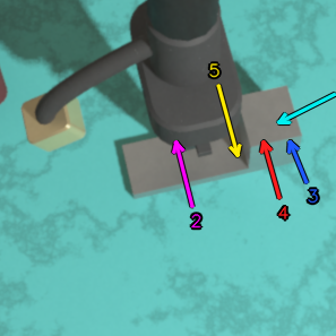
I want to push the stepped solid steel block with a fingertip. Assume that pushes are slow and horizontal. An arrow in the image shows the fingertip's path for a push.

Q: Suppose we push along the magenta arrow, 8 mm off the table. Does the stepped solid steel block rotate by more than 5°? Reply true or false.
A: true

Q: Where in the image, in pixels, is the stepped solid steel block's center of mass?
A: (241, 139)

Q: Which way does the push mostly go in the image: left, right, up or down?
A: up

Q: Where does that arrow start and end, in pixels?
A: From (192, 206) to (176, 142)
